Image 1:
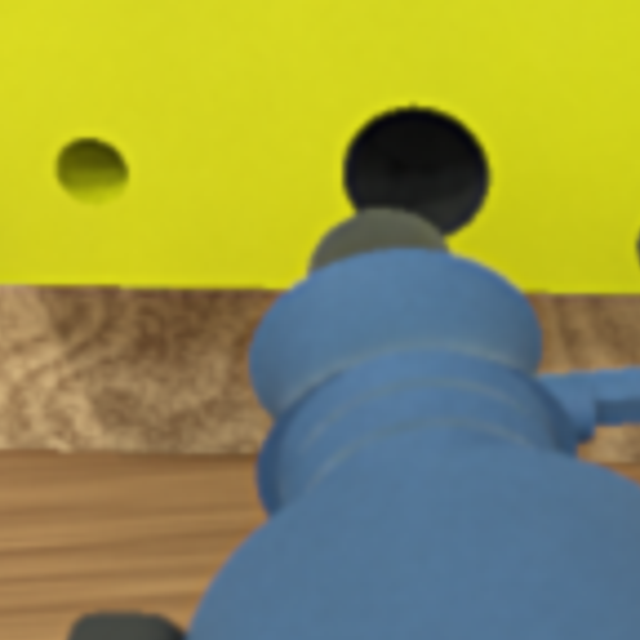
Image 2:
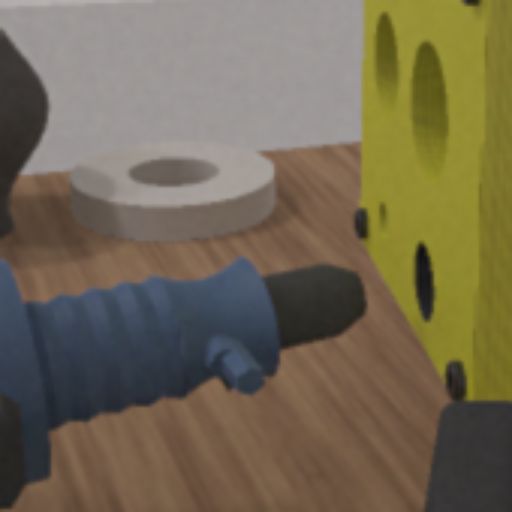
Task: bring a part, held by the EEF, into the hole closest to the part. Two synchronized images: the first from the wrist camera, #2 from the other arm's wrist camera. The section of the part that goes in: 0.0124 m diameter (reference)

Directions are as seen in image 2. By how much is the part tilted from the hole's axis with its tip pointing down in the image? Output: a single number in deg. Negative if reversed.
-7
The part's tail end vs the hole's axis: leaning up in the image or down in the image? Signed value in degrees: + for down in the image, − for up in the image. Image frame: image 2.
7
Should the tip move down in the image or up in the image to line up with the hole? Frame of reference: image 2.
Up
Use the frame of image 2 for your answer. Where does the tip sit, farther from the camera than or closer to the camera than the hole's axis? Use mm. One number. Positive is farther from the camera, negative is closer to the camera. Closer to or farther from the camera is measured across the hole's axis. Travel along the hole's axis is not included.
3
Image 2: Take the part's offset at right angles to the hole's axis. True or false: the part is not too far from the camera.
False
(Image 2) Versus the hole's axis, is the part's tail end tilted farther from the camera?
No
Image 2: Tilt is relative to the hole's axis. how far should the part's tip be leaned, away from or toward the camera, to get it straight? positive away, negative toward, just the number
-8°
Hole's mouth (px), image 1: [415, 175]
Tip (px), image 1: [375, 249]
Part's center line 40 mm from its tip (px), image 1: [432, 539]
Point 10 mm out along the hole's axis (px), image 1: [407, 222]
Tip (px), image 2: [357, 293]
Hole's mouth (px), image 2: [424, 281]
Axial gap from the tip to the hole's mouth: 11 mm
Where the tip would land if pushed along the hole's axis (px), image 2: [419, 287]
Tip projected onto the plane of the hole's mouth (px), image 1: [386, 198]
